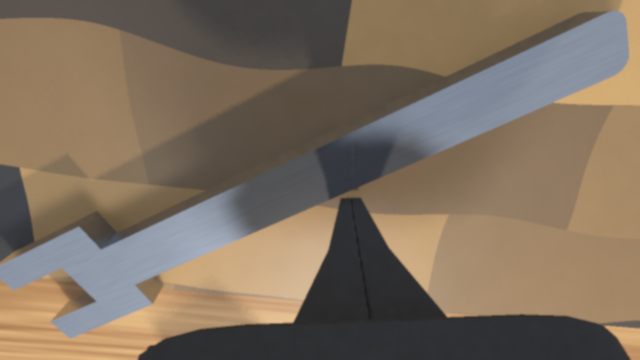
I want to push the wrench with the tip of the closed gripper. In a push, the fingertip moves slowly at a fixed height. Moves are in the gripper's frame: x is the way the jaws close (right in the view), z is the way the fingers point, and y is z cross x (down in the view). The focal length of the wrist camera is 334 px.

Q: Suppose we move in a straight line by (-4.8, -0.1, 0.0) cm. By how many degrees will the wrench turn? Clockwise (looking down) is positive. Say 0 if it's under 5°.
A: 0

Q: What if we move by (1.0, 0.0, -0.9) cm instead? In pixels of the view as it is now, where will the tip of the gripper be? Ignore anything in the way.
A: (384, 226)
